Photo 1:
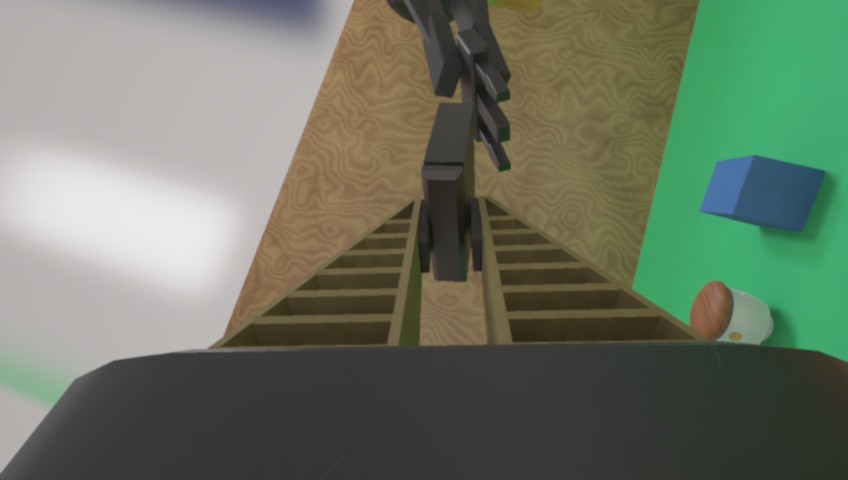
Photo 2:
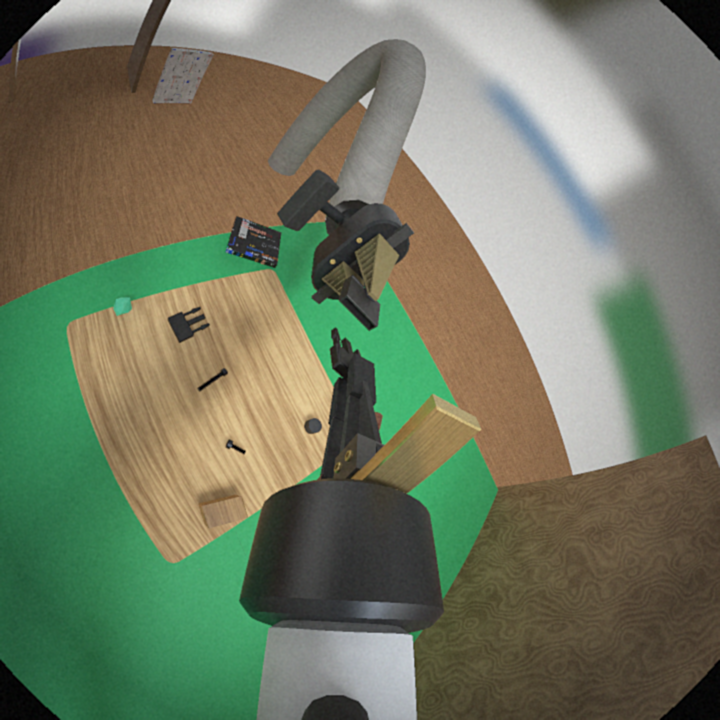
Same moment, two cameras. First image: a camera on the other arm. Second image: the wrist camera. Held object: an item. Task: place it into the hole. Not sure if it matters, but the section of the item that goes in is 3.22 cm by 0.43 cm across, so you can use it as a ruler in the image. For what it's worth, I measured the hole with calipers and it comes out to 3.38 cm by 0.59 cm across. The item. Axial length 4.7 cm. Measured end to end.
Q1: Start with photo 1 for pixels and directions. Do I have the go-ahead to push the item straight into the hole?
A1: No. Swing the item's back end 19° right and 4° to the near side, pivoting on its leading end. Roll it 3° counterclockwise, as seen from its back end. Move the item 12.6 mm left and 2.3 mm to the near side. Then slide it straight in.

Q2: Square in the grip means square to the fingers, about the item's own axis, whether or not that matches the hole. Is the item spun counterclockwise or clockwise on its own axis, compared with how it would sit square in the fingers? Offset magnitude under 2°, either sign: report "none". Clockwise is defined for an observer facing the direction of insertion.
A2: Clockwise
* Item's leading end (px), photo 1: (504, 134)
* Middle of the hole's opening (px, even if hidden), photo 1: (459, 160)
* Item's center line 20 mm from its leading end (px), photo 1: (487, 106)
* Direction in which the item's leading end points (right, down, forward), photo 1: [0.17, 0.66, -0.73]
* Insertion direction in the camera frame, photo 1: [-0.16, 0.70, -0.69]
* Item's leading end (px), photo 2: (345, 341)
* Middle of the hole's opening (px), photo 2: (358, 314)
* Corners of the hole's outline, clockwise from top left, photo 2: (341, 301), (347, 297), (375, 326), (369, 329)
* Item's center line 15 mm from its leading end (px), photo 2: (348, 352)
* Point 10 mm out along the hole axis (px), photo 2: (356, 322)
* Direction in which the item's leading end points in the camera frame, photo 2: [-0.16, -0.58, 0.80]
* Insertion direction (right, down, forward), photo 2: [0.12, -0.73, 0.68]
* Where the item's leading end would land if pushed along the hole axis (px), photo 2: (349, 324)
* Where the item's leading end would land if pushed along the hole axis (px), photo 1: (501, 171)

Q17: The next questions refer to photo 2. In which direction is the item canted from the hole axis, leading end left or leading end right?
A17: Left
